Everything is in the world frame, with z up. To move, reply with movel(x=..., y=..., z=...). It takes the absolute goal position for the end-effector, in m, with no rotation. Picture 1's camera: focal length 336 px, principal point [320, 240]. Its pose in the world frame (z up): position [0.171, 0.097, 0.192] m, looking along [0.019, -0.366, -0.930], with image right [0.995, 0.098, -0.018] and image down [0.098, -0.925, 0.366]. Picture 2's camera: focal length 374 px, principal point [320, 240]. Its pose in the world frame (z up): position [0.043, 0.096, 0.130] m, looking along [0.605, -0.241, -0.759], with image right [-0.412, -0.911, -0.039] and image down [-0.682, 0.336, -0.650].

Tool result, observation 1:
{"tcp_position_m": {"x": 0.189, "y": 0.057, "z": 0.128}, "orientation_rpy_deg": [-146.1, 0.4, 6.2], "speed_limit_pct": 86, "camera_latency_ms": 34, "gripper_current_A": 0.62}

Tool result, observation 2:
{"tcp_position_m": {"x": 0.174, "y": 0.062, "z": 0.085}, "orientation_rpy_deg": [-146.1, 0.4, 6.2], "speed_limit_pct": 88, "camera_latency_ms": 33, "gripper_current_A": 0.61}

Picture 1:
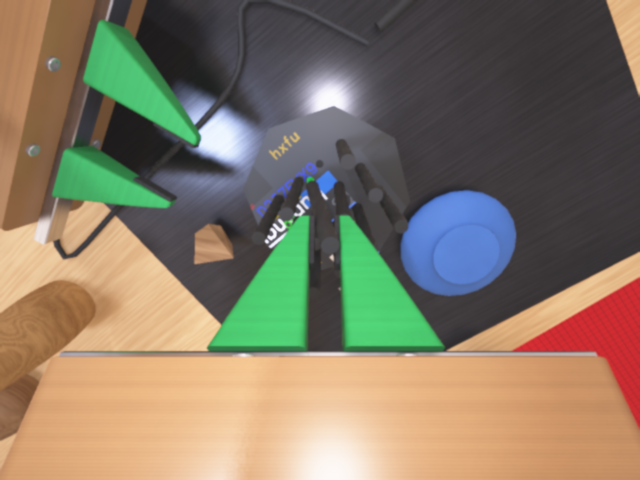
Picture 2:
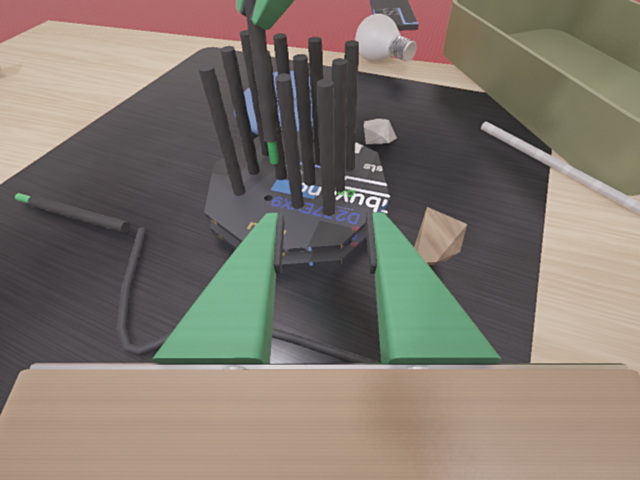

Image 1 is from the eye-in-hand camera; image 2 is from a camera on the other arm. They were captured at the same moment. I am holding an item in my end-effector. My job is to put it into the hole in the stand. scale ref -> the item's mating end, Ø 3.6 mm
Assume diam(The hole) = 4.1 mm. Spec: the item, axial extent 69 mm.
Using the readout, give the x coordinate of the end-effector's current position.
0.174 m
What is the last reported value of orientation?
[-146.1, 0.4, 6.2]
